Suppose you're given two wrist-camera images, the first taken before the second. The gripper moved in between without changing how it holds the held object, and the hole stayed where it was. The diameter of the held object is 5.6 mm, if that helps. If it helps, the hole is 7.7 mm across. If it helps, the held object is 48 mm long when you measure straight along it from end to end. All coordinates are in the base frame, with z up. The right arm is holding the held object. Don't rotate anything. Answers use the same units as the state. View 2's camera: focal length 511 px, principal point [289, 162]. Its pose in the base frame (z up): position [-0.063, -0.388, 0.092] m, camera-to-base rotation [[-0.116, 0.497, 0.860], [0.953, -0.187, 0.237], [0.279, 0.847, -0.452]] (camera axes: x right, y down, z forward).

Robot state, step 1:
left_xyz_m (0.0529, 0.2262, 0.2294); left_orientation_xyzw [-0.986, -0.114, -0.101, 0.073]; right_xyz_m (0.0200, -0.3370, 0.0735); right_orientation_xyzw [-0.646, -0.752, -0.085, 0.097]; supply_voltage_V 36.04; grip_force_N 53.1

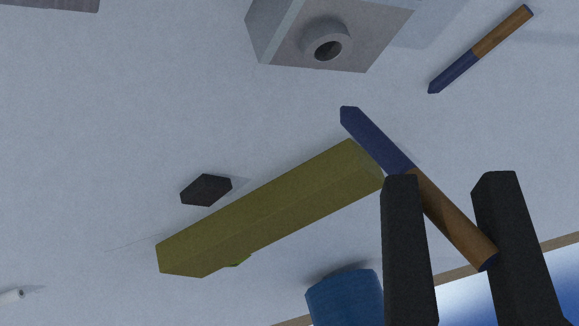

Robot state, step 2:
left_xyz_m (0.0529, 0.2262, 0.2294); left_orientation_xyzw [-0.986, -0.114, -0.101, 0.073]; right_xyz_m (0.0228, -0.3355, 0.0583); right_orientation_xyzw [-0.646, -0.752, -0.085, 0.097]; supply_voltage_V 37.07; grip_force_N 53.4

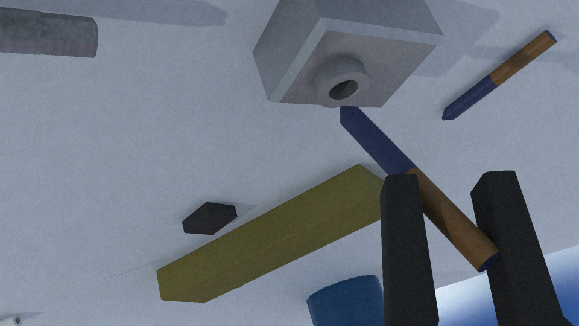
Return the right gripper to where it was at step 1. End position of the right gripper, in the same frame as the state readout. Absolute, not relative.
(0.0200, -0.3370, 0.0735)
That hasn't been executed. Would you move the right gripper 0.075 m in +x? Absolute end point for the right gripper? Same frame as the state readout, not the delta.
(0.0978, -0.3355, 0.0583)
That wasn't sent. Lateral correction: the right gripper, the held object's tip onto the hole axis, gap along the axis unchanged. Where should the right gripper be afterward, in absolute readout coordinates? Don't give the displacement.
(0.0257, -0.3320, 0.0583)
